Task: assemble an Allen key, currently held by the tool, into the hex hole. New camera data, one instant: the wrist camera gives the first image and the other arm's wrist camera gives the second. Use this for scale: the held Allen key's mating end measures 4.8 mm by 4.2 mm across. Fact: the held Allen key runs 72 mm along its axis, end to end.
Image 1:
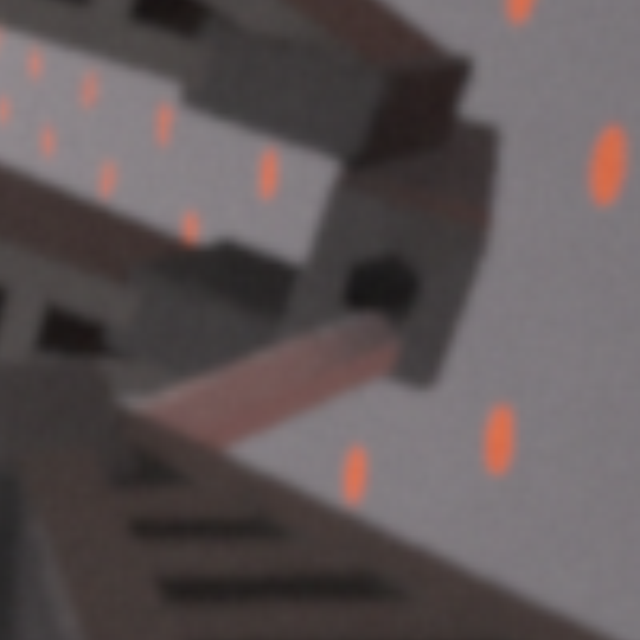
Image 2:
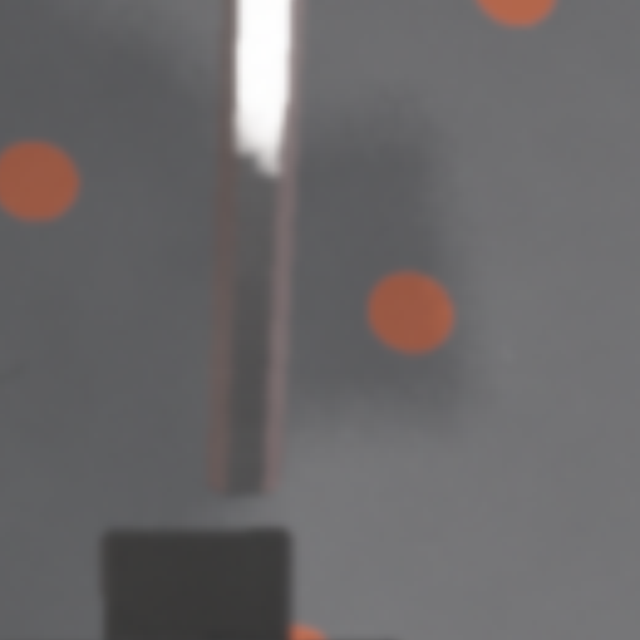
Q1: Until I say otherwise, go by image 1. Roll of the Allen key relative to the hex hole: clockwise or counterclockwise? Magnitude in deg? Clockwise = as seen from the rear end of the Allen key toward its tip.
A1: 1.9° counterclockwise
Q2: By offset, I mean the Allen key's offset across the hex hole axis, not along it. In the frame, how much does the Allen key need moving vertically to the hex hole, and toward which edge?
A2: 3 mm, toward the top edge
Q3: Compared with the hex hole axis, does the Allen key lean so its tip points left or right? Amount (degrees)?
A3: 19.1° right
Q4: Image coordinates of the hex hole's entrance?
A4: x=381, y=291
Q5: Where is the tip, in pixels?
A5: x=369, y=345
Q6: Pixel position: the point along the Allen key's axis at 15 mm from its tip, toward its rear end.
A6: x=274, y=386
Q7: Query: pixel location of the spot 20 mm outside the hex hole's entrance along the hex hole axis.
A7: x=360, y=369
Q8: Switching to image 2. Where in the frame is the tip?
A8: x=243, y=488
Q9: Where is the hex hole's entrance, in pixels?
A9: x=197, y=533
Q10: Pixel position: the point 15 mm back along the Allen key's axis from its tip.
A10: x=253, y=243
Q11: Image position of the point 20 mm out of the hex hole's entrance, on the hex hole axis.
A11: x=196, y=211
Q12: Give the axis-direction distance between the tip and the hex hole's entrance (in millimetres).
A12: 3
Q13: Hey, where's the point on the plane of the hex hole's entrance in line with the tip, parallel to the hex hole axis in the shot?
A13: x=243, y=533
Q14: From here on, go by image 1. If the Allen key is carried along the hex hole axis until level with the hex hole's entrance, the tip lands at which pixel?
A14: x=372, y=334
